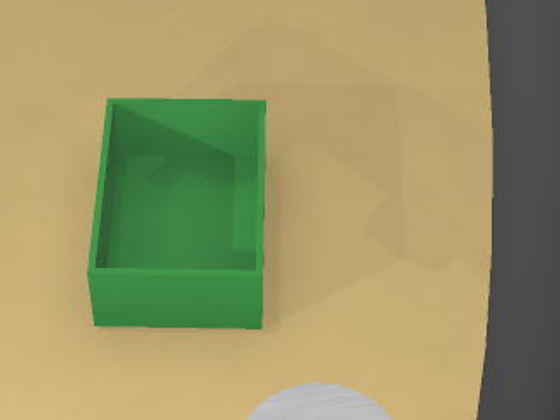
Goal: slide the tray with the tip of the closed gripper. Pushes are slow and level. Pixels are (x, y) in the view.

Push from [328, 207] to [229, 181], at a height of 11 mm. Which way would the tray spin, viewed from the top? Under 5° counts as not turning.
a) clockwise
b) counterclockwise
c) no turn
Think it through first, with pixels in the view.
In the view, it goes mostly left.
The center of mass is at [182, 217]. Projected to the push's height, it's at [183, 225].
The push's line passes above the center of mass.
Pushing left, above the center of mass, turns it counterclockwise.
Answer: b
